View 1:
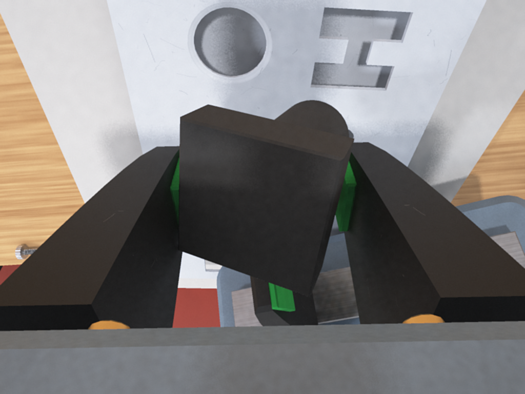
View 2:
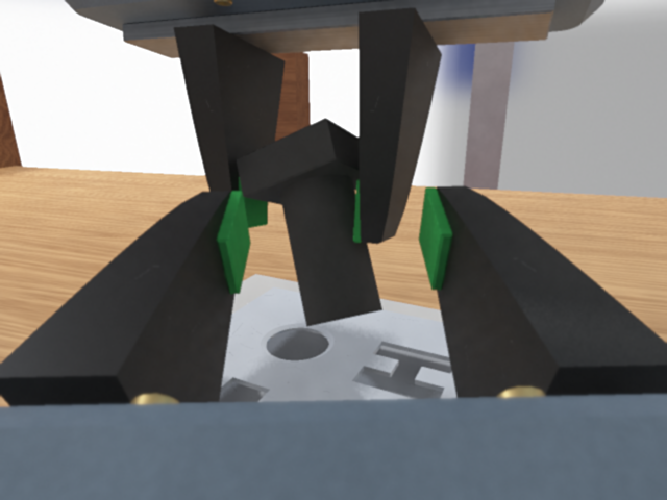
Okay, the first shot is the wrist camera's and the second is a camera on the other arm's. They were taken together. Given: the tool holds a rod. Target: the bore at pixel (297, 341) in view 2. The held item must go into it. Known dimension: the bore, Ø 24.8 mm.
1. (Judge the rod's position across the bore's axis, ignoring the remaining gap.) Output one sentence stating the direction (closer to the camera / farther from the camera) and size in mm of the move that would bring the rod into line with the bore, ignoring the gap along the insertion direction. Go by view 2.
Move it 29.3 mm farther from the camera.

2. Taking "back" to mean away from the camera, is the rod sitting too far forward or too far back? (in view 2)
too far forward

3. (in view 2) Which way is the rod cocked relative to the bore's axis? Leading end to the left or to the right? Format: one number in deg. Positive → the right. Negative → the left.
+11

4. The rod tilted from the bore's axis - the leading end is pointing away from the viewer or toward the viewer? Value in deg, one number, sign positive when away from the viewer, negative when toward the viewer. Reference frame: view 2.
-28

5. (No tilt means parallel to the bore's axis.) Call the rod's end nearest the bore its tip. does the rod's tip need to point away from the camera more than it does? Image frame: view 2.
yes

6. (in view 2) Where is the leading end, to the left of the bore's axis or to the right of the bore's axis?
Right

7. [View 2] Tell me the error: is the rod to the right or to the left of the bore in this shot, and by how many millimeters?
To the right, 16.5 millimeters
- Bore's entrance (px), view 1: [230, 46]
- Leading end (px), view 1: [312, 136]
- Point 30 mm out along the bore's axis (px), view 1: [225, 96]
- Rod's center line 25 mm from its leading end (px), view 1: [290, 162]
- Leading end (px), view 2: [344, 318]
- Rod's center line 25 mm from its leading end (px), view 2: [328, 241]
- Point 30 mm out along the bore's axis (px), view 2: [295, 269]
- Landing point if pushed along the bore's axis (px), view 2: [344, 385]
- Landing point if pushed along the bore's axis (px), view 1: [305, 94]
